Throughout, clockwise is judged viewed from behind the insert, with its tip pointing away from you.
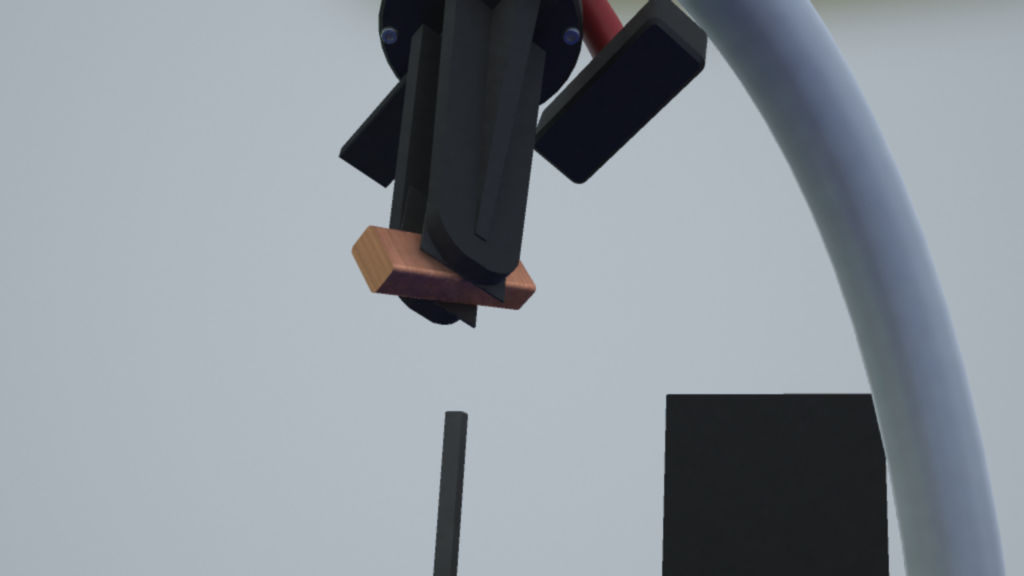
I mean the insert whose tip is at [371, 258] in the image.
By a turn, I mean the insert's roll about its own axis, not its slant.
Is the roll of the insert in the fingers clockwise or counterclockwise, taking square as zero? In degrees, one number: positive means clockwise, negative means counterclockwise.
7
